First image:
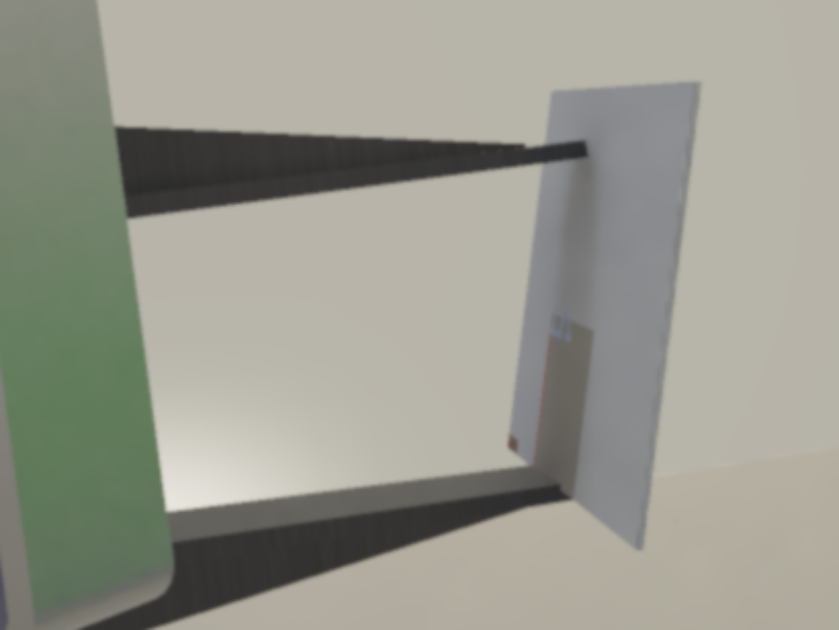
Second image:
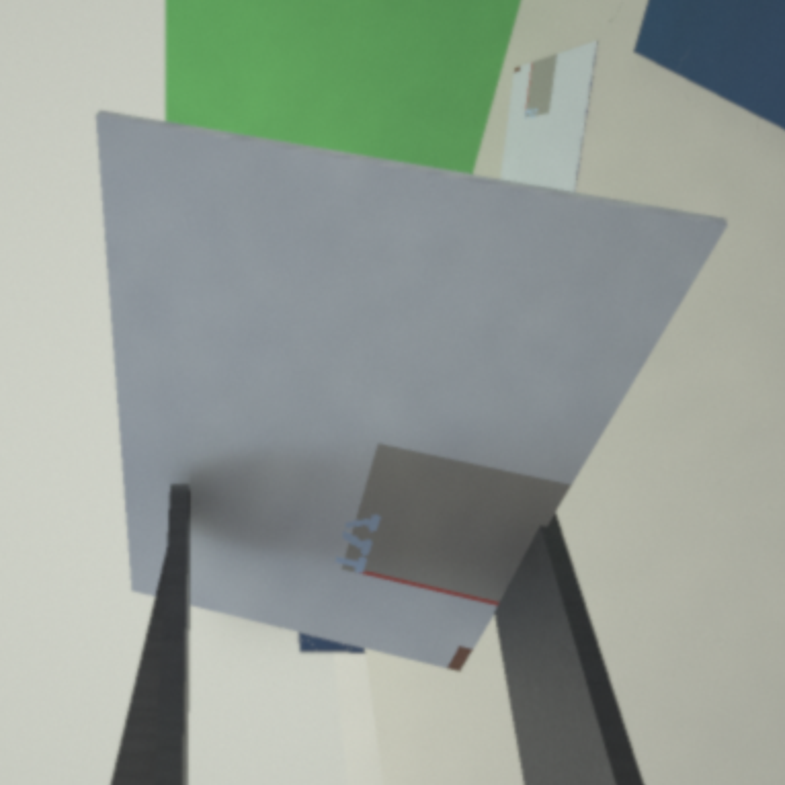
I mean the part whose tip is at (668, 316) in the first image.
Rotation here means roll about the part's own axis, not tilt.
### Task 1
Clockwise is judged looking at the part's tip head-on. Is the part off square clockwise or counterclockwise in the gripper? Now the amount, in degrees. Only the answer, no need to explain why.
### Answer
14° clockwise
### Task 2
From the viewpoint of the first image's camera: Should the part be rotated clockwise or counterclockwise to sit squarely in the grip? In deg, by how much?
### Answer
14° counterclockwise
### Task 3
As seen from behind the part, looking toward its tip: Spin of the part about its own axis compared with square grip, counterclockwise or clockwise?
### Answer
counterclockwise
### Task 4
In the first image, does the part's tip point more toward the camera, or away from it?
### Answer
toward
